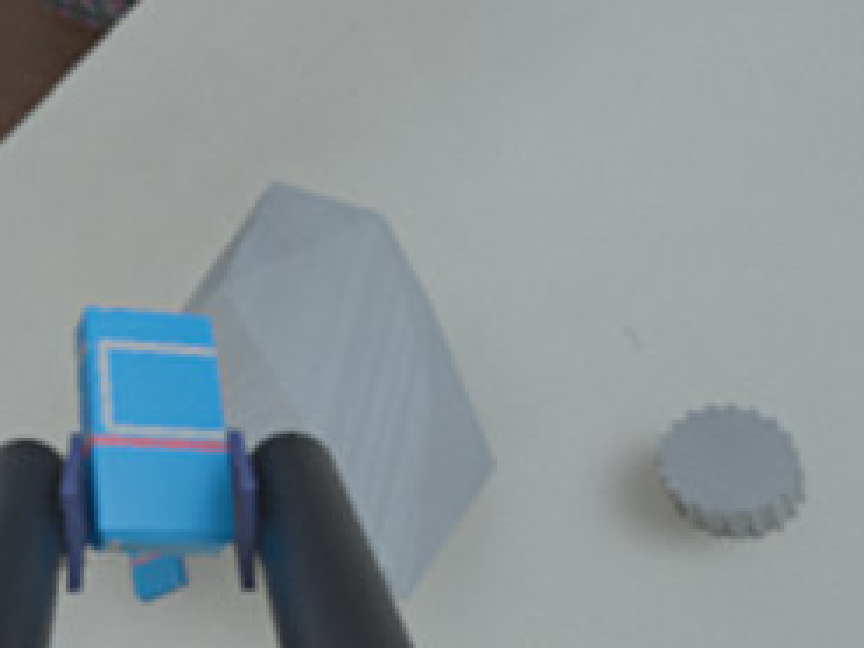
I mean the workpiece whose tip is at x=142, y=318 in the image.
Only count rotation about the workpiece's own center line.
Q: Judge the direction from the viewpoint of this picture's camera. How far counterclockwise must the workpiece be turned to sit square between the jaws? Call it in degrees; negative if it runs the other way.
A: 18
